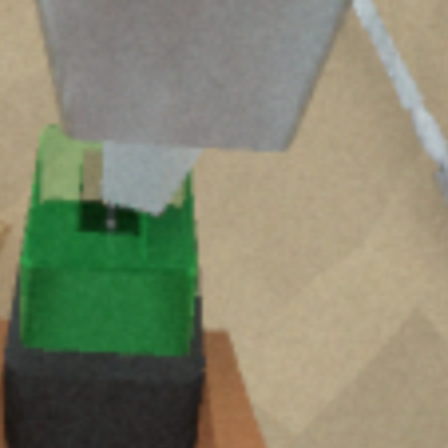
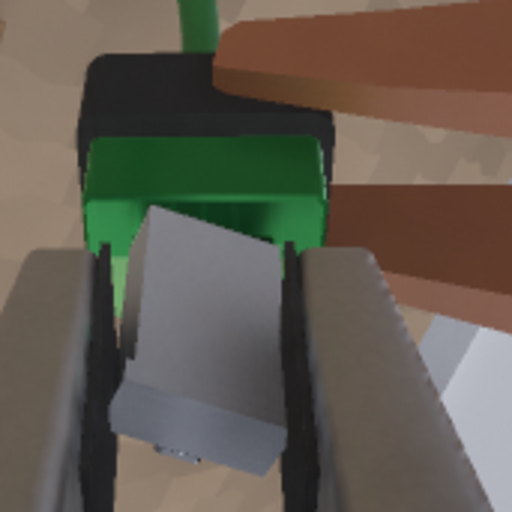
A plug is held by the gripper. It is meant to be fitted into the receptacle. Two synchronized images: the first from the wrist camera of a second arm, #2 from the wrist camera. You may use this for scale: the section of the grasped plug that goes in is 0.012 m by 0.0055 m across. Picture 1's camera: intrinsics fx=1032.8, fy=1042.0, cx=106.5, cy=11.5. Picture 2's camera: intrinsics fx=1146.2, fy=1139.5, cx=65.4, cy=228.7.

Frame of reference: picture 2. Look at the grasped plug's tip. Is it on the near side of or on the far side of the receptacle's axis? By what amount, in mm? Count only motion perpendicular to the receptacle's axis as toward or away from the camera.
3.9 mm to the near side
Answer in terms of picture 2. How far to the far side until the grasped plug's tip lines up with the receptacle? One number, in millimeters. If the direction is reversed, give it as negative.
+3.9
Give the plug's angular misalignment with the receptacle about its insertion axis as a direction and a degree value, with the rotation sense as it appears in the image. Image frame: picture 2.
clockwise 22 deg
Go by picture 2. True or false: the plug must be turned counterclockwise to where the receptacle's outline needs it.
True
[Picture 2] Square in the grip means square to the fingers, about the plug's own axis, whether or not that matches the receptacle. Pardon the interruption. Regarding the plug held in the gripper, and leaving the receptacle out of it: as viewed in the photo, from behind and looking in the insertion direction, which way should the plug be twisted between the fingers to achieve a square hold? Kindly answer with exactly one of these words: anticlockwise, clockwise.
anticlockwise
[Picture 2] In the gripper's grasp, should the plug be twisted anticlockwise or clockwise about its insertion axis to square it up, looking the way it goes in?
Anticlockwise
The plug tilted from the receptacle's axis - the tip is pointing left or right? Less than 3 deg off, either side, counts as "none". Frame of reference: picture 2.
none
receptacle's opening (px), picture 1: (112, 189)
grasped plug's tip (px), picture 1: (155, 174)
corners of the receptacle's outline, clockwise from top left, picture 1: (83, 149), (145, 152), (145, 235), (75, 231)
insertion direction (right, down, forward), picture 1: [-0.04, 0.89, 0.45]
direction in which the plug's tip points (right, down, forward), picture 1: [-0.03, 0.90, 0.43]
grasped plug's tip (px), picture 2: (204, 245)
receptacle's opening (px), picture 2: (202, 262)
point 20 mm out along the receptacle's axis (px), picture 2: (200, 429)
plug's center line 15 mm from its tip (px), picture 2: (198, 369)
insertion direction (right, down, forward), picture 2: [0.10, -0.64, 0.77]
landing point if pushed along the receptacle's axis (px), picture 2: (204, 230)
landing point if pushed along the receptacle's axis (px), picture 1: (153, 192)
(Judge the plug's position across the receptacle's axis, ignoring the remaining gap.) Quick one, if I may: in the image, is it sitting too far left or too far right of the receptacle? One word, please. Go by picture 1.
right
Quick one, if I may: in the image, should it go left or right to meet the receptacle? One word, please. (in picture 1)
left
